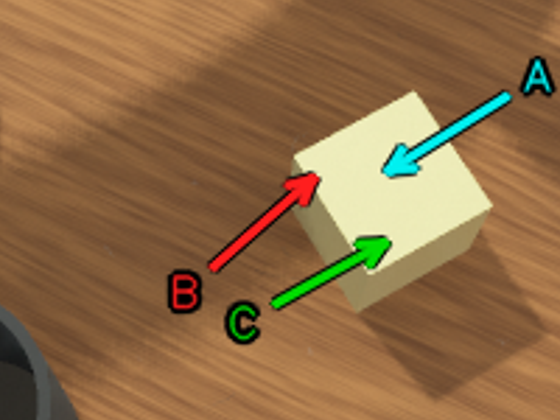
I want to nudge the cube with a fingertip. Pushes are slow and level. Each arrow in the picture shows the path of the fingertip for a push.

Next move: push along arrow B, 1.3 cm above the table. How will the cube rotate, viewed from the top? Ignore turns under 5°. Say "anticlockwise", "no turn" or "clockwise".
clockwise
